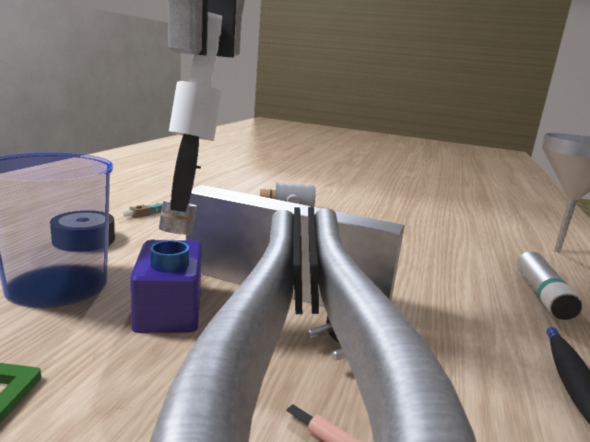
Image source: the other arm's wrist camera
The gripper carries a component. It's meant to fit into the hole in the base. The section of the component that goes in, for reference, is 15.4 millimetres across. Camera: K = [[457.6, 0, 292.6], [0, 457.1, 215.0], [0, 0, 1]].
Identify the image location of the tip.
(175, 231)
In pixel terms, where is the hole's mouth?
(169, 247)
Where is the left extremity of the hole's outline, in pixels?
(153, 247)
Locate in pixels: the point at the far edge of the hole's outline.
(170, 241)
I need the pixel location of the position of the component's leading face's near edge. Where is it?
(176, 233)
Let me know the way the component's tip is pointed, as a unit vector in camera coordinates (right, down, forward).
[-0.19, 0.98, 0.07]
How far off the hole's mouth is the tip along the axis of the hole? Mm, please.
12.2 mm
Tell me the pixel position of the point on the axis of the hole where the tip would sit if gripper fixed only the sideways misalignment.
(169, 224)
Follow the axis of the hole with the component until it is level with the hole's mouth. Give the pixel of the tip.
(175, 255)
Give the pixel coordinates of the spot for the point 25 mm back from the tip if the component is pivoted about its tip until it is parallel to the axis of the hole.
(175, 179)
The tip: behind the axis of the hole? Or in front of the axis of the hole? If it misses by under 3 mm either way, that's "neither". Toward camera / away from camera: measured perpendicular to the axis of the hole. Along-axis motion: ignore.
In front
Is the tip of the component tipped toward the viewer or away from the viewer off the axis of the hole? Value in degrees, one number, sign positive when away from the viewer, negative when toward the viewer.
-13
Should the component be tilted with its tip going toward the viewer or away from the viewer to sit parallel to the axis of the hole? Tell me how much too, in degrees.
13° away
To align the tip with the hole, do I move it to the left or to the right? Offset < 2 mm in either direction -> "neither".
Left
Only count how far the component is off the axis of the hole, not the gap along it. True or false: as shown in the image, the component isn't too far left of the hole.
True
